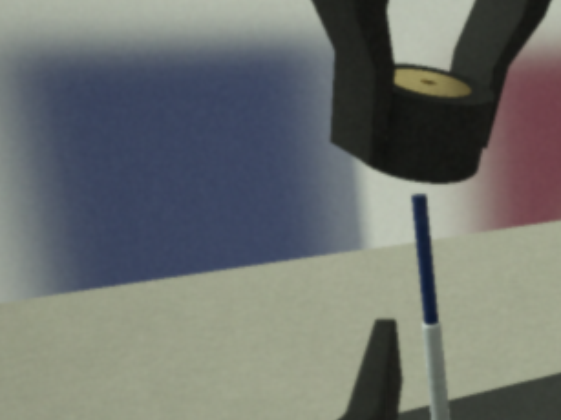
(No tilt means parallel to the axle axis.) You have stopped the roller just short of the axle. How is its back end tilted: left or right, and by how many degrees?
Right, 14.4°
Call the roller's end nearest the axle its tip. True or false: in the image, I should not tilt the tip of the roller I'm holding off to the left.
True
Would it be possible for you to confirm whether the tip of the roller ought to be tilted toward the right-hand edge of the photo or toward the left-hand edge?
It ought to be tilted toward the right-hand edge.
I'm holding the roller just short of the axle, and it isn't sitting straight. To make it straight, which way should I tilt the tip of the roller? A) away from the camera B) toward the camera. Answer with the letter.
B
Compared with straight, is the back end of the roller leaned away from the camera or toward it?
Toward the camera
